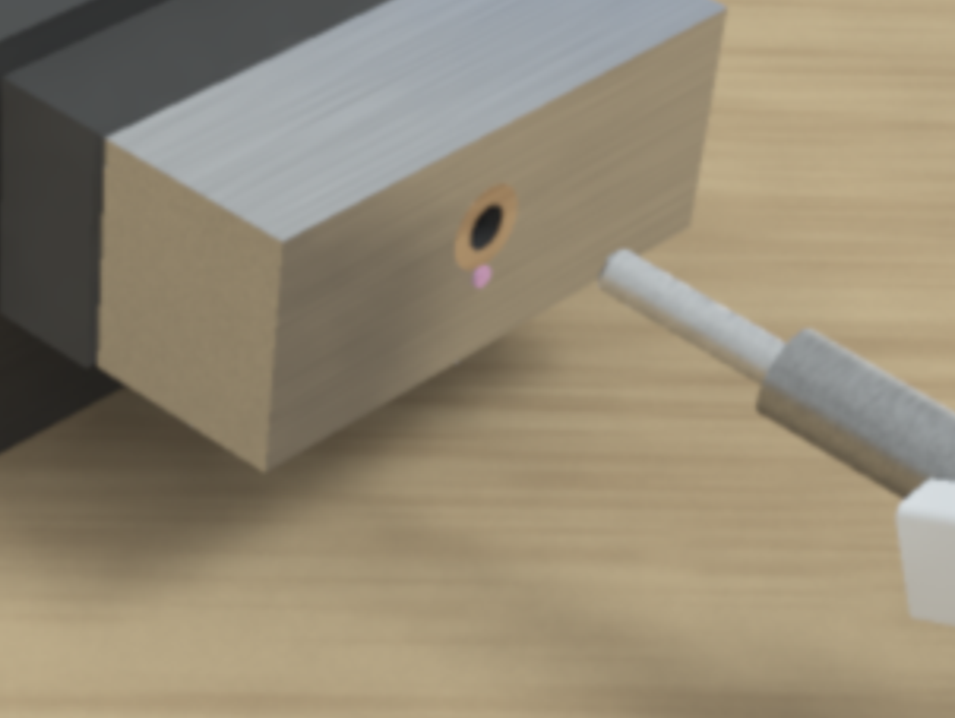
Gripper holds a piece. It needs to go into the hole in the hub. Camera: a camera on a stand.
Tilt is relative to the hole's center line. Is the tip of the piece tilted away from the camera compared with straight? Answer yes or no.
no

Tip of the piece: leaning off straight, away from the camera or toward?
Toward

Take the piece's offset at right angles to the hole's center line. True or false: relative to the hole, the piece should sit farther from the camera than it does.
True

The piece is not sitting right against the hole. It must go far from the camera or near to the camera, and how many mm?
Far from the camera, by 2.1 mm.

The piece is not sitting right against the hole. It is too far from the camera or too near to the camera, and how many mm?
Too near to the camera, by 2.1 mm.

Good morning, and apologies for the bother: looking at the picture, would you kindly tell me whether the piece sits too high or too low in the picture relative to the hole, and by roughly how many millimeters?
Too high, by 2.0 mm

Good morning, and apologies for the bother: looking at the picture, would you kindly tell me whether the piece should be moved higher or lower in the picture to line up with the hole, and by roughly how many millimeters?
Lower, by 2.0 mm

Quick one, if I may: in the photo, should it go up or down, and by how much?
Down, 2.0 mm

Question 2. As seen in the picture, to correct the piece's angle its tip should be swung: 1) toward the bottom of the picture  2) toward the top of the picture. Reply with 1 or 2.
1
